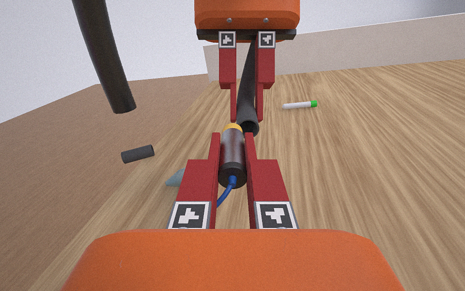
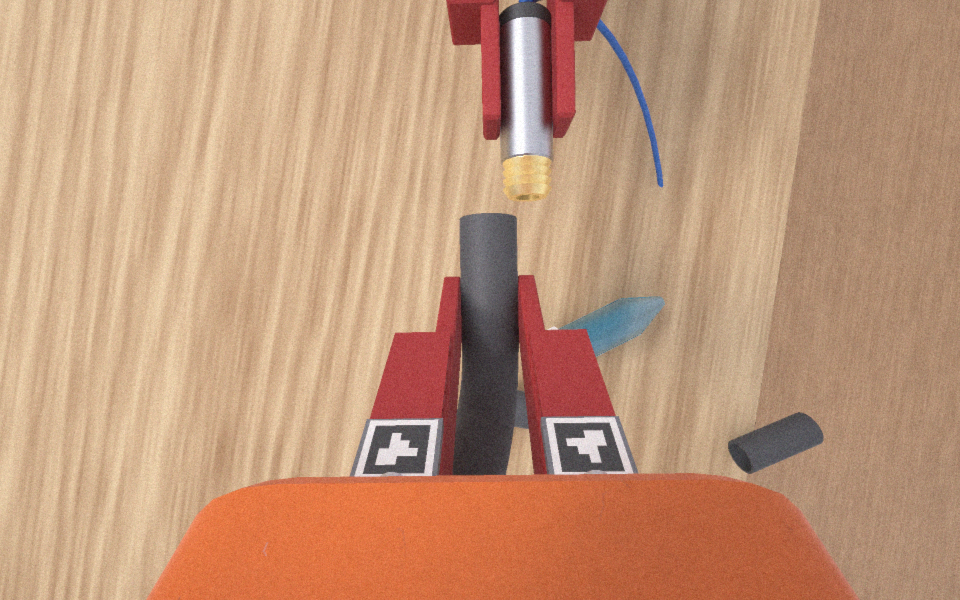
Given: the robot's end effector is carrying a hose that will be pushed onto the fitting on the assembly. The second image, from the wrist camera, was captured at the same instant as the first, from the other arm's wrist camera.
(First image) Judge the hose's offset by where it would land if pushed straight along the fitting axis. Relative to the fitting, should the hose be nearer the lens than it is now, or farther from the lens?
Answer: Nearer
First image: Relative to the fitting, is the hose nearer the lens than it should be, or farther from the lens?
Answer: Farther
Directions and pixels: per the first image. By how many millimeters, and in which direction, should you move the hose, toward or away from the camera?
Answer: 3.3 mm toward the camera
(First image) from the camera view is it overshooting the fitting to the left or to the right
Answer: to the right
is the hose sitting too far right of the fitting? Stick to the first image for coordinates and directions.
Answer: yes
